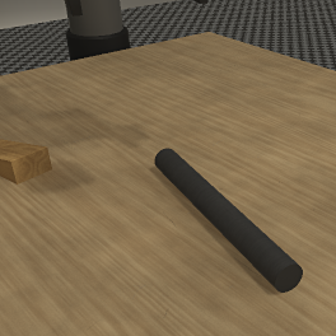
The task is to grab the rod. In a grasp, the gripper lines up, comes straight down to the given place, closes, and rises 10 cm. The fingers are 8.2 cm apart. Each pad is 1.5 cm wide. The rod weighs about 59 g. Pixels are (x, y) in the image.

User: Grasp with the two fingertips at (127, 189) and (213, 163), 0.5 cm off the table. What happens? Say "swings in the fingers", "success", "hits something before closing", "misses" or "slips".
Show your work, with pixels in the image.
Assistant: Way in: clear.
The fingers overlap it by 1.6 cm from their tips.
Width at the pads: 2.0 cm
Once gripped, the pads press on it head-on.
Weight: about 59 g
Center of mass: (217, 209), 7.4 cm horizontally from the middle of where it's gripped
The pads can hold that.
Answer: success
